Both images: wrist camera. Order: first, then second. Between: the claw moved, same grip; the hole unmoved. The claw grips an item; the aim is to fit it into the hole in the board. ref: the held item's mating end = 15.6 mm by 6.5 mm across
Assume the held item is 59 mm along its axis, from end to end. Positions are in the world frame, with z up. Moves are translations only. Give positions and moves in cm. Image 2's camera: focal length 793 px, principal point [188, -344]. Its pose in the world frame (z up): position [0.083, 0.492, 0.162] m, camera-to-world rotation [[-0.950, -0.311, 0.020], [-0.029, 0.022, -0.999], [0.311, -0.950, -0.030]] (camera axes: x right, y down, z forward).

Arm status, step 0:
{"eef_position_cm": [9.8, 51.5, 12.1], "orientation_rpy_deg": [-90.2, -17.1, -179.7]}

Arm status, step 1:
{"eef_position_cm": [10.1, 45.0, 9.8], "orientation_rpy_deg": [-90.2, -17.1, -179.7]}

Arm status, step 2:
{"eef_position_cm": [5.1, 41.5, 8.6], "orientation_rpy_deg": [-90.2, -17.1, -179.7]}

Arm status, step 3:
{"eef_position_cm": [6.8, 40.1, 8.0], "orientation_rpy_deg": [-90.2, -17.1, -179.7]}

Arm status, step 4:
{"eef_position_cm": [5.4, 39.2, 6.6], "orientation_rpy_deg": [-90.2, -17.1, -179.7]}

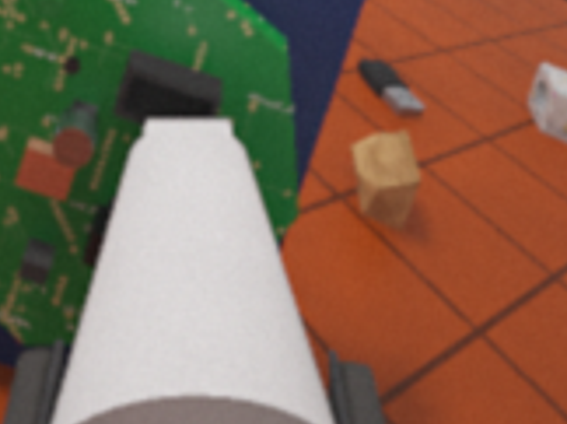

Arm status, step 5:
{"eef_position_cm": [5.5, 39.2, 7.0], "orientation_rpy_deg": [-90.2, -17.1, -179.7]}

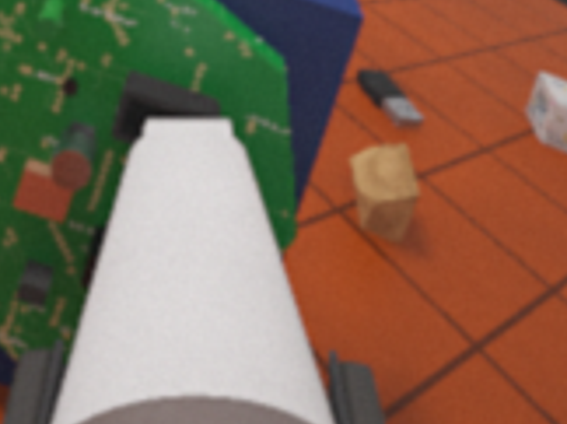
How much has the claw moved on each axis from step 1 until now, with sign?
[-4.6, -5.8, -2.8]
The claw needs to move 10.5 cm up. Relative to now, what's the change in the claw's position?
[0.0, 0.0, 10.5]
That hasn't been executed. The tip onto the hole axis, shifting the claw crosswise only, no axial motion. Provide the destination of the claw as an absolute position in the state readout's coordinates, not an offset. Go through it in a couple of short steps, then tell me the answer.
Now at [5.5, 39.2, 7.0]
Move by [0.4, 0.0, -0.1]
x: 5.5 + 0.4 = 5.9
y: 39.2 + 0.0 = 39.2
z: 7.0 - 0.1 = 6.9
=> [5.9, 39.2, 6.9]
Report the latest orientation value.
[-90.2, -17.1, -179.7]
